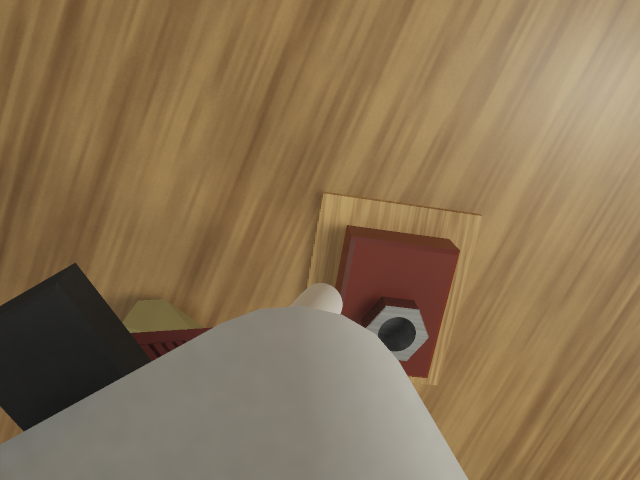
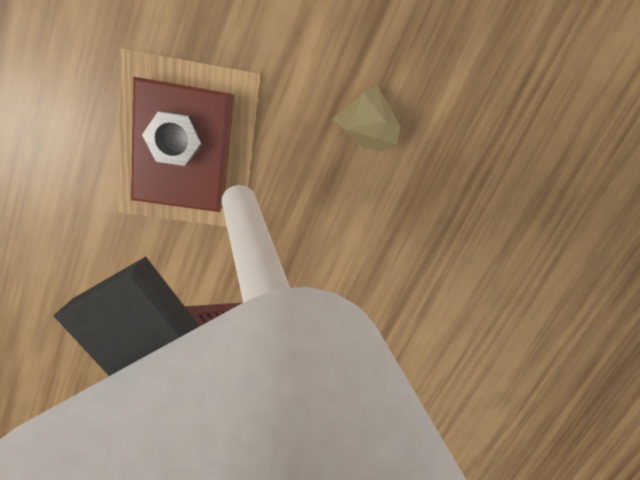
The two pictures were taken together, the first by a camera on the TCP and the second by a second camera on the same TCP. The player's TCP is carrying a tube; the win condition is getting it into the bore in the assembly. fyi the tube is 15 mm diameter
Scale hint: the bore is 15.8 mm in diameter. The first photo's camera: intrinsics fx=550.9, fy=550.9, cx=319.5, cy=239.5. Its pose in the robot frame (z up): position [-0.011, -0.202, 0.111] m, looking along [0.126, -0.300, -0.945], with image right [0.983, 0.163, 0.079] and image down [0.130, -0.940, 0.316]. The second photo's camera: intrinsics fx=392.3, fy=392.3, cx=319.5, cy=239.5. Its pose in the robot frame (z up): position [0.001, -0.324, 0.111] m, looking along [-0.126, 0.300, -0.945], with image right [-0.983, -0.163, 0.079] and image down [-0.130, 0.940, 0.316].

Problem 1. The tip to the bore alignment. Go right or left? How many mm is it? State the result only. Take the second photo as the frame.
left, 33.0 mm
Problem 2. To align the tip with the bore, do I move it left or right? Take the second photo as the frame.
left
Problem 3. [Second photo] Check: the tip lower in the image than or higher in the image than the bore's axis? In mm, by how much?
lower, 25.4 mm
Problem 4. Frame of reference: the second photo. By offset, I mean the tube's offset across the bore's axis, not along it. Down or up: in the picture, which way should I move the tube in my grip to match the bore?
up
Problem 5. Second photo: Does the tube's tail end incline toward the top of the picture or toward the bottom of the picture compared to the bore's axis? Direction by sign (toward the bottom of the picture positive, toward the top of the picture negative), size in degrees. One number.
13.5
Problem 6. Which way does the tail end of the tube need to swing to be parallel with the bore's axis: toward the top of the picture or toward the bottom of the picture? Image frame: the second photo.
up
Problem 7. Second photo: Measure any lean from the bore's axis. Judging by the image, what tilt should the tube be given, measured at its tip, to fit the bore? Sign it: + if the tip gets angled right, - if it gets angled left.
12.8°
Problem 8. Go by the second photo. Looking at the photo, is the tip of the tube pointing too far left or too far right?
It's pointing too far left.
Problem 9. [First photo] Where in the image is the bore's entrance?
(396, 334)
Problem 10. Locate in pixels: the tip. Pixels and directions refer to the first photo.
(321, 304)
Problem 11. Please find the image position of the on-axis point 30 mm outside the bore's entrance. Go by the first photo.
(414, 374)
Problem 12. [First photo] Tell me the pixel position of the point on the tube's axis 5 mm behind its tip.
(319, 306)
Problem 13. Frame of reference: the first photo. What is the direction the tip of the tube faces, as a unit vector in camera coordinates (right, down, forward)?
[0.14, -0.08, 0.99]
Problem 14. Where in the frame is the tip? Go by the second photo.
(238, 200)
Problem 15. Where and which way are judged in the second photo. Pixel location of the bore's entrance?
(171, 139)
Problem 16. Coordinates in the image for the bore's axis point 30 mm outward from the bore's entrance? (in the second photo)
(150, 144)
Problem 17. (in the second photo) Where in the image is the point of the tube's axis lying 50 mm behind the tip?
(257, 262)
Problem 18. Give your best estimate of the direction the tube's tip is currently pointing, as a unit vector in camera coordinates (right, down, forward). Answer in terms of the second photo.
[-0.30, -0.52, 0.80]
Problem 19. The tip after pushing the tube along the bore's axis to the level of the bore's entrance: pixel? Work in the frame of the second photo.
(244, 190)
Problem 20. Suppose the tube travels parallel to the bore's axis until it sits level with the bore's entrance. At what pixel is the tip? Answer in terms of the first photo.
(316, 279)
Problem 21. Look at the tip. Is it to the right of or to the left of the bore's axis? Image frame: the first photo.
left
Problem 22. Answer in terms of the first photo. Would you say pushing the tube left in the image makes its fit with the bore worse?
Yes
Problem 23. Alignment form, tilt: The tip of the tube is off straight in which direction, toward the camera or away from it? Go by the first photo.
The tip is off straight by 17.0° away from the camera.
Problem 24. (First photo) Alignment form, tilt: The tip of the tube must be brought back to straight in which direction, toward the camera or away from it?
The tip must be brought back 17.0° toward the camera.
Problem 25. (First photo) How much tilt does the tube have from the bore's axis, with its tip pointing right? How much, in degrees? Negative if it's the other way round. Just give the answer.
7.9
